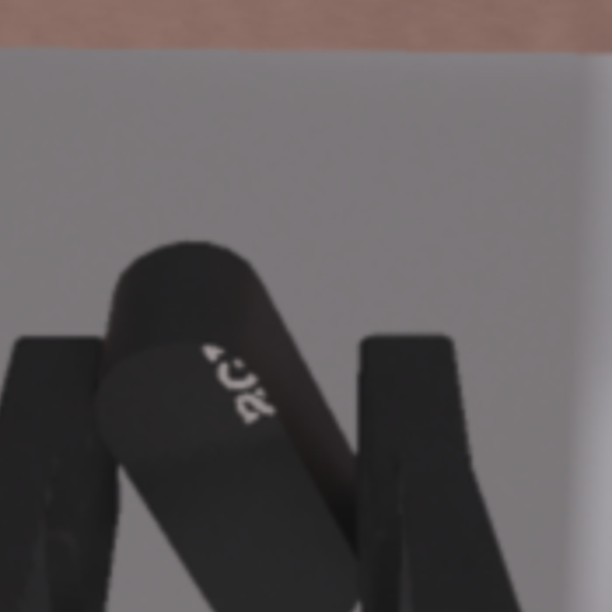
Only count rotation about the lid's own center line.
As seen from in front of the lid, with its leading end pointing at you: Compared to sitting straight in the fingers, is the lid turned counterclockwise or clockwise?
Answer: clockwise

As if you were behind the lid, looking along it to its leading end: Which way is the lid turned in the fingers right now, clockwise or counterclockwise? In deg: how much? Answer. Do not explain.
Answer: 24° counterclockwise

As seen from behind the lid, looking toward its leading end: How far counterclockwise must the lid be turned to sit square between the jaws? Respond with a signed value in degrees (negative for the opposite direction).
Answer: -24

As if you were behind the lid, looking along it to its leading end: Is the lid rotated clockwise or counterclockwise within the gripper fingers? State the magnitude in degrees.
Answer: 24° counterclockwise
